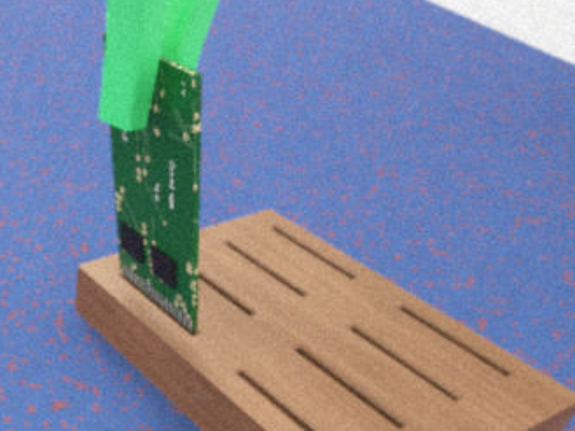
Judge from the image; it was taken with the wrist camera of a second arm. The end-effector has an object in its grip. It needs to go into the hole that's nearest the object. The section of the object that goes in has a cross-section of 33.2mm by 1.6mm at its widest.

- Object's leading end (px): (156, 299)
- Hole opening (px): (157, 301)
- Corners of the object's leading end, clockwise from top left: (120, 272), (124, 270), (197, 329), (192, 332)
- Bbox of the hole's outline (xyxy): [119, 272, 198, 334]
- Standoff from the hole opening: 4.9 mm
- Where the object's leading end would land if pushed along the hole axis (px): (154, 314)
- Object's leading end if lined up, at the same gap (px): (159, 286)
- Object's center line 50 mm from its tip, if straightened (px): (185, 112)
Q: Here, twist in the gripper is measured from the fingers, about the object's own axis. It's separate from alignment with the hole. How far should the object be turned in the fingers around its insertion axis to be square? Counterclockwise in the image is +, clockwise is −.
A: 17°
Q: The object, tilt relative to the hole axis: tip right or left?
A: Right
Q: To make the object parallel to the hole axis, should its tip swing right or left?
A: Left
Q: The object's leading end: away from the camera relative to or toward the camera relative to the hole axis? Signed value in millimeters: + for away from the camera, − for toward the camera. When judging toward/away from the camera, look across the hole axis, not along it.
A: -6.4
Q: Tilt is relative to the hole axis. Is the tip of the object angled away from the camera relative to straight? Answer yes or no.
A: yes
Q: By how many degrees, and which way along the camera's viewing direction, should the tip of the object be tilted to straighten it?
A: 5° toward the camera
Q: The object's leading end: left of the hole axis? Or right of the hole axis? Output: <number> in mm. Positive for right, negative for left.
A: -0.2
